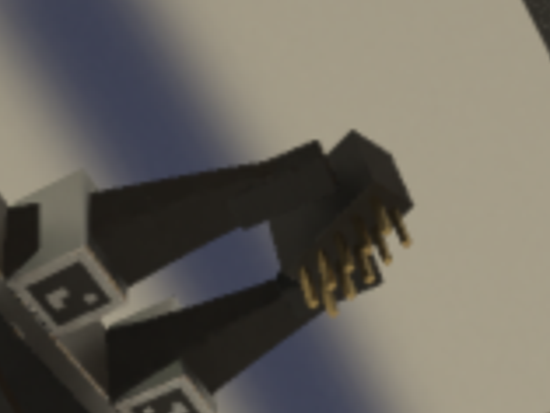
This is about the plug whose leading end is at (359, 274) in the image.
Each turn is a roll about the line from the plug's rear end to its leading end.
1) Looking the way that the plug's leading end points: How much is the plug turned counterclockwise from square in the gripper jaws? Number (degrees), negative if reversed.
-28
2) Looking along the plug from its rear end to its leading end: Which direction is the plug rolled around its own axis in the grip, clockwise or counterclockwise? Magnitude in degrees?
28° clockwise
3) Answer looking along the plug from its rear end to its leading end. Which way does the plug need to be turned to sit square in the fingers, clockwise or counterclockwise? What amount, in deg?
28° counterclockwise
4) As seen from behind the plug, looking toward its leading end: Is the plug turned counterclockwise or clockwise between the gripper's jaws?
Clockwise
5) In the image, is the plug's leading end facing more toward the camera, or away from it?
Toward
